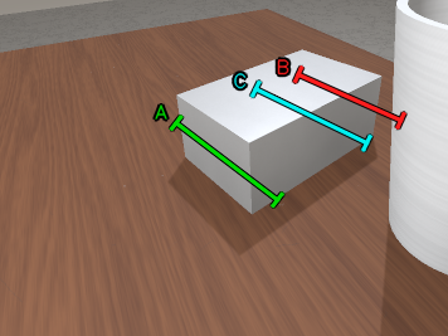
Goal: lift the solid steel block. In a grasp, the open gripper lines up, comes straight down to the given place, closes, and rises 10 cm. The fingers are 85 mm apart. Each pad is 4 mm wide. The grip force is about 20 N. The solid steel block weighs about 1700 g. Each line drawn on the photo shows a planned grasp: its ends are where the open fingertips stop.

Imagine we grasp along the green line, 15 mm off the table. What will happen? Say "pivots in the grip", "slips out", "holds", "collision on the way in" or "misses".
pivots in the grip
